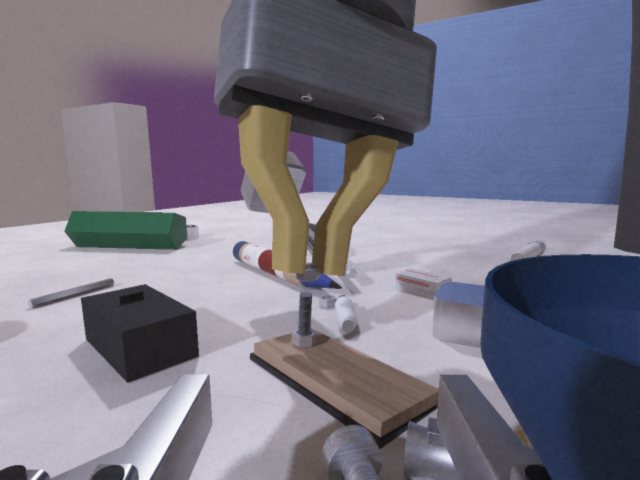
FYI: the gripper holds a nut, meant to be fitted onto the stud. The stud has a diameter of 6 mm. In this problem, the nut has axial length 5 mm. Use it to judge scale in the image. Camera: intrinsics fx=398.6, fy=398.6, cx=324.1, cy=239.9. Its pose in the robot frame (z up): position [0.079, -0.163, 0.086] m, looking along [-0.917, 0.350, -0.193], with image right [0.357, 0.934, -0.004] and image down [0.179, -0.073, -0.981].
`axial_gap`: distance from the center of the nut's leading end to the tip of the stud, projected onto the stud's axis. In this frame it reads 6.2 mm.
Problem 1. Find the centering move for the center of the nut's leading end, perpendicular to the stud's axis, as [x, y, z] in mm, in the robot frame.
[3.9, -2.4, 0.3]
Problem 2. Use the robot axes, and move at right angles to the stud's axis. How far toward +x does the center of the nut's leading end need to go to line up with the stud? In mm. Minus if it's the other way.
3.9
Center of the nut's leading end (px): (308,278)
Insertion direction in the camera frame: [-0.05, 0.99, 0.14]
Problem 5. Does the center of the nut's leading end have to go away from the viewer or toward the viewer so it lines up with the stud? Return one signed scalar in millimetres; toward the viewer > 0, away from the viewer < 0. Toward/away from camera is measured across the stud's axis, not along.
4.5
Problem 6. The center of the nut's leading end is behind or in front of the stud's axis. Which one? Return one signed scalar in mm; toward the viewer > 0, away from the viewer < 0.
-4.5
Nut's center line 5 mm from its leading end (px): (307,267)
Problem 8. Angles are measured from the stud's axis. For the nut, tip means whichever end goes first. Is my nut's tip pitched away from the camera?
Yes.
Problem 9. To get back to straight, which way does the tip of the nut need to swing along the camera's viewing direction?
Toward the camera
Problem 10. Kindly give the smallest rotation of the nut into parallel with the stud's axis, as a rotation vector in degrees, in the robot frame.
[-9, -1, 0]
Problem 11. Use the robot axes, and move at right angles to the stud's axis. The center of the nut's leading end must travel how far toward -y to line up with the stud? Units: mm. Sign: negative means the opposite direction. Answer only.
2.4
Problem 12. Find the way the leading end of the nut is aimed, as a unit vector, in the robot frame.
[0.01, 0.08, -1.00]
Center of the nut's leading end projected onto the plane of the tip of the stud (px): (308,291)
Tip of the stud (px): (305,294)
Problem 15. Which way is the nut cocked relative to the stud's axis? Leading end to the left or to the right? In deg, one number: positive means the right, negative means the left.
8
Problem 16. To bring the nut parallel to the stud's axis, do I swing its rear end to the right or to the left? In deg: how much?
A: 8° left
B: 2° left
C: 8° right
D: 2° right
C
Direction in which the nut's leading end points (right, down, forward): [0.08, 0.97, 0.21]
